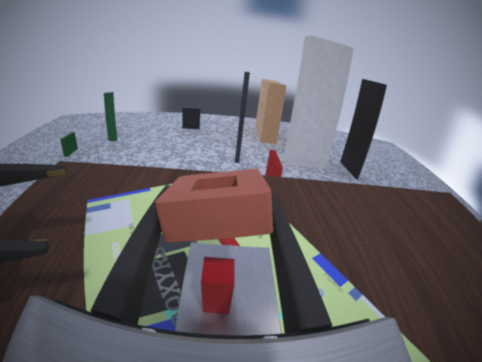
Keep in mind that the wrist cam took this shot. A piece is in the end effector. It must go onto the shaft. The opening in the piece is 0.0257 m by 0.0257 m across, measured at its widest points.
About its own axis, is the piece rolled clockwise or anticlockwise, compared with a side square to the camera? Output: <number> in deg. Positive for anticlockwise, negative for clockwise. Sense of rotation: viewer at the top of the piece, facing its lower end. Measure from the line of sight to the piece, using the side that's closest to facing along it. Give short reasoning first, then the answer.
Across its lower end, its midline runs from (175, 220) to (265, 212)
Square to the camera, that would run from (174, 222) to (264, 210)
So it's rolled about 6° clockwise
=> -6
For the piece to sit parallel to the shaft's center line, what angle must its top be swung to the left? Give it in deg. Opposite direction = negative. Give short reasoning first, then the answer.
Lower end at (219, 216)
20 mm back along its center line: (215, 185)
If it were straight, that would be at (221, 189)
The difference has a component of 6.4 px to the left
At about 1.73 px/mm, that's 6.4 / 1.73 = 3.7 mm
Its top leans asin(3.7 / 20) = 11° that way, so its lower end points to the right
=> -11
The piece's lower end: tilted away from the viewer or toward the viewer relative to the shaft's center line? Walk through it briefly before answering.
Lower end at (219, 216)
20 mm back along its center line: (215, 185)
If it were straight, that would be at (221, 189)
The difference has a component of 5.4 px away from the viewer
At about 0.95 px/mm, that's 5.4 / 0.95 = 5.7 mm
Its top leans asin(5.7 / 20) = 17° that way, so its lower end points toward the viewer
=> toward
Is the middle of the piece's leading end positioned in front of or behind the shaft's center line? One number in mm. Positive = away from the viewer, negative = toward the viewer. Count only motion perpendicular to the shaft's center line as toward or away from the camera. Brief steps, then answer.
Lower end at (219, 216), shaft at (218, 269)
Gap along the axis ≈ 46.2 mm
Pushed straight on, it lands at (217, 262)
Its miss has a component of 7.8 px away from the viewer
Scale that way ≈ 1.05 px/mm
Offset = 7.8 / 1.05 = 7.4 mm
=> 7.4
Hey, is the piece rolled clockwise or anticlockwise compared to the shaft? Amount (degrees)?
anticlockwise, 1°
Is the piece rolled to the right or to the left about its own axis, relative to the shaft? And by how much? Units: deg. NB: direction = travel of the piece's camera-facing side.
right, 1°
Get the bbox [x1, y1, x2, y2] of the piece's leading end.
[163, 197, 273, 242]
